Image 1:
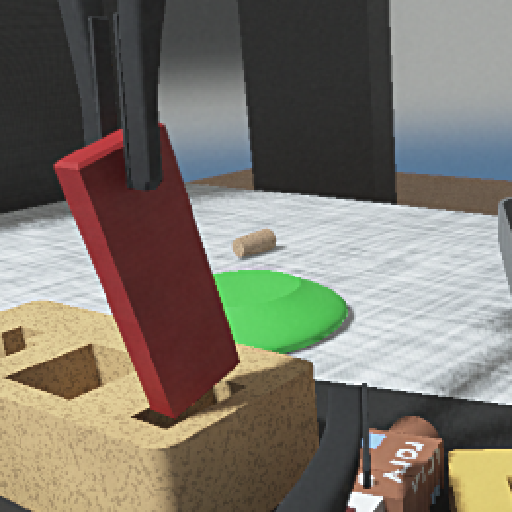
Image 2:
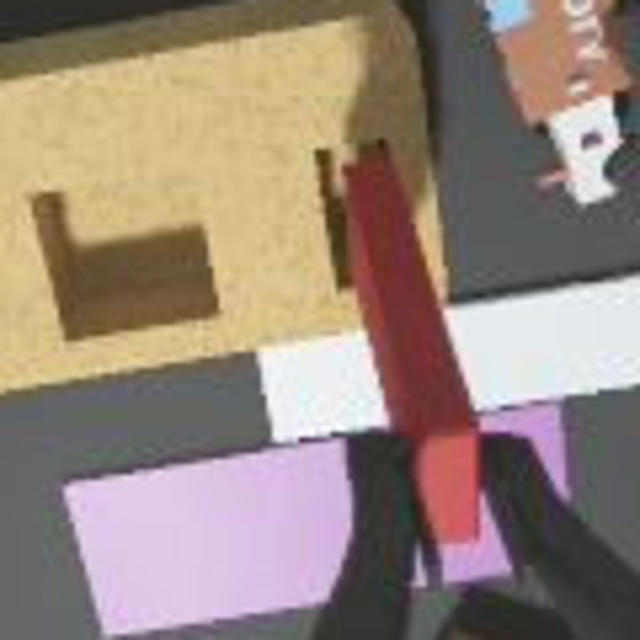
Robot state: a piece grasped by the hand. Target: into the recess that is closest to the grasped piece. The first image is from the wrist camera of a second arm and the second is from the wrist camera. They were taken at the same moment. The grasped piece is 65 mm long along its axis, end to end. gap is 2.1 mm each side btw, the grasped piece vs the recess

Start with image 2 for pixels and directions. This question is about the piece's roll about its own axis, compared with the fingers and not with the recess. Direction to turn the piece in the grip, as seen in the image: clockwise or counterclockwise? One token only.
clockwise
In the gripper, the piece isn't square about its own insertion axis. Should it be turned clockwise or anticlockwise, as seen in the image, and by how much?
clockwise, 7°
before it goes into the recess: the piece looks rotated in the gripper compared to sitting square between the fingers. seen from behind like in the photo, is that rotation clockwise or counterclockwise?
counterclockwise
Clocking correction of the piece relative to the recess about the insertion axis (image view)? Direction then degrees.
CCW 3 deg
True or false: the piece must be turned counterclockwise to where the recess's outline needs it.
True
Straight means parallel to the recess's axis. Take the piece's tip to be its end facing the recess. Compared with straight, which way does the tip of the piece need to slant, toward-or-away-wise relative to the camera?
Away from the camera
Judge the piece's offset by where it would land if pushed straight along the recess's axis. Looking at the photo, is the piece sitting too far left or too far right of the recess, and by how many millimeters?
Too far right, 1.6 mm
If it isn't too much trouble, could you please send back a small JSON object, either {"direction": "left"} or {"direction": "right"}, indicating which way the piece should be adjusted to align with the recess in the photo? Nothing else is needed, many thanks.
{"direction": "left"}
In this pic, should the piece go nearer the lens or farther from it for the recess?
Farther
